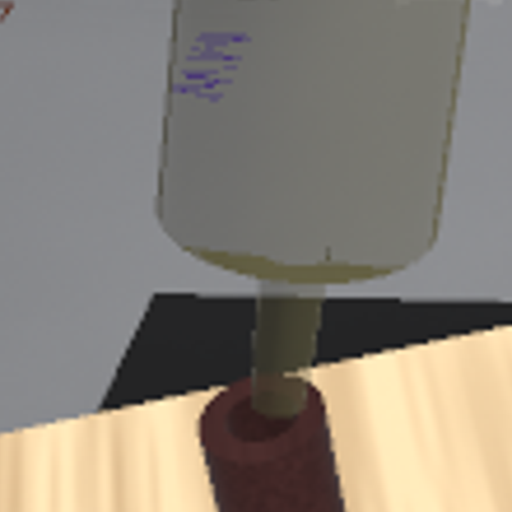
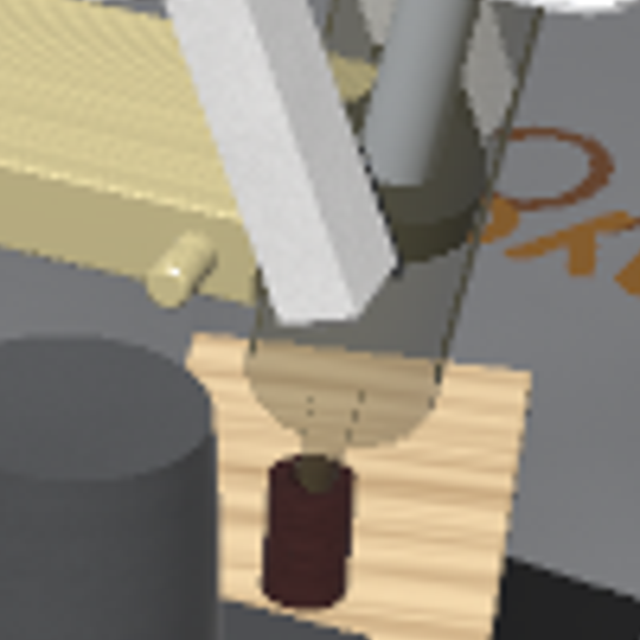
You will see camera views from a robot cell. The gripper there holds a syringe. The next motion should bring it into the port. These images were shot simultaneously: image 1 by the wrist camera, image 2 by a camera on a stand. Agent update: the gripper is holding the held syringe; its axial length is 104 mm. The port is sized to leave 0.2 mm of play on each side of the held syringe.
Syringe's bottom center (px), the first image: (277, 402)
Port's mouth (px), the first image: (261, 416)
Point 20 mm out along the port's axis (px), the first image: (219, 222)
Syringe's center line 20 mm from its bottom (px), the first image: (303, 182)
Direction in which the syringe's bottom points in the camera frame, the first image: [-0.16, 0.93, 0.33]
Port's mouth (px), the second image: (312, 476)
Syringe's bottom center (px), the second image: (315, 478)
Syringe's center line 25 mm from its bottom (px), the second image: (353, 328)
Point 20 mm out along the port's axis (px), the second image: (324, 326)
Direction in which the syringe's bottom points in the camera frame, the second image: [-0.19, 0.70, 0.69]
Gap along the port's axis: 1 mm
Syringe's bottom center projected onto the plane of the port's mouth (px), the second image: (314, 483)
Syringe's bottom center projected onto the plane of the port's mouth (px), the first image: (279, 409)
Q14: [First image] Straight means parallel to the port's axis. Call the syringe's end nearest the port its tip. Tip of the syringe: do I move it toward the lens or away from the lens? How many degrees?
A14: Away from the lens, 8°
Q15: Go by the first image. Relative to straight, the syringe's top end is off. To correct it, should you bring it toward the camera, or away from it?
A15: toward
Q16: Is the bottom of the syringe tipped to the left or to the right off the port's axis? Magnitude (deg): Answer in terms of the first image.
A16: Left, 16 deg
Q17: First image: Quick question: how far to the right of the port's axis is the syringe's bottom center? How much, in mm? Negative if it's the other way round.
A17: 1
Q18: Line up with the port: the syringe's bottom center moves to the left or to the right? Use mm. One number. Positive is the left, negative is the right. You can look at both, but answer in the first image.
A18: 1
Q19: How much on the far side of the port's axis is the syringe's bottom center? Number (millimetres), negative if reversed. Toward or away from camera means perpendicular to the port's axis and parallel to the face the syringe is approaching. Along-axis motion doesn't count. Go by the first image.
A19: 0
